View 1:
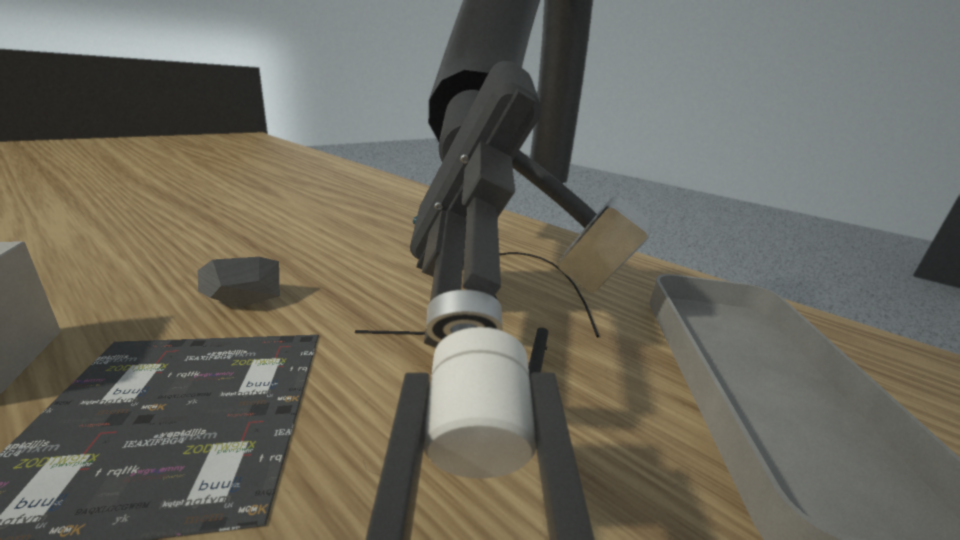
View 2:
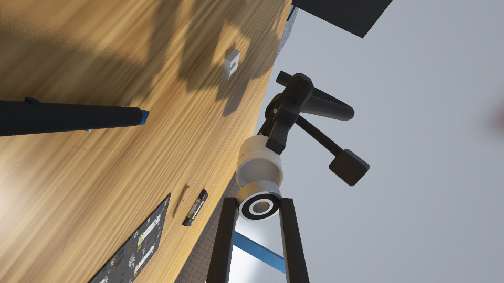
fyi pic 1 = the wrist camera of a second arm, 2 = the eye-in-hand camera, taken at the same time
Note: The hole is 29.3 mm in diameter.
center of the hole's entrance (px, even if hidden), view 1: [480, 359]
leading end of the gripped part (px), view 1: [464, 330]
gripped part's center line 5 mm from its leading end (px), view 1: [464, 318]
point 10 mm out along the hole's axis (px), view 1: [480, 338]
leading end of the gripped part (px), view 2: [258, 196]
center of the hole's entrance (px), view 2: [259, 177]
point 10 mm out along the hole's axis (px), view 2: [259, 186]
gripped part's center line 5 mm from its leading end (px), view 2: [259, 202]
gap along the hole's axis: 12 mm
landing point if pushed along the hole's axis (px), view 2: [258, 184]
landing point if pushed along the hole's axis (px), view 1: [463, 354]

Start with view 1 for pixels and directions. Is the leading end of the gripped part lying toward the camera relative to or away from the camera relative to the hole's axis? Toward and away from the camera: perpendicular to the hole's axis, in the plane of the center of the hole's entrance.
toward

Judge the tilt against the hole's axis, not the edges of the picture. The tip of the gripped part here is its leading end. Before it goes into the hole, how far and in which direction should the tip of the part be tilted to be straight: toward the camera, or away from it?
16.3° toward the camera

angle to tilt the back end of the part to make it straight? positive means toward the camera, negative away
-16.3°

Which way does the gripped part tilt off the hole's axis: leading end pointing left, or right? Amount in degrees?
2.2° right

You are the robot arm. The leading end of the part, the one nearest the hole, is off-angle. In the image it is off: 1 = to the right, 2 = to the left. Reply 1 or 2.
1

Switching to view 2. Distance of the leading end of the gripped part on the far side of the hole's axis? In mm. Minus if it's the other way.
6
